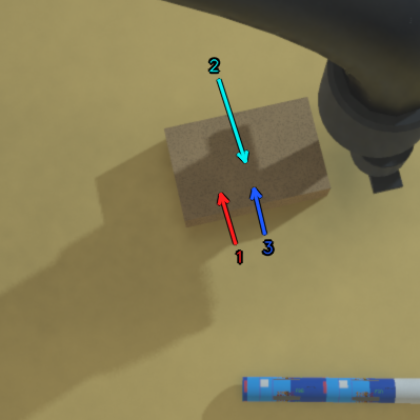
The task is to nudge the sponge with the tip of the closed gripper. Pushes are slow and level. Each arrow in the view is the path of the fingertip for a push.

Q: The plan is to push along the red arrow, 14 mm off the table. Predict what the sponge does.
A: It slides, and turns clockwise by about 15° (seen from above).
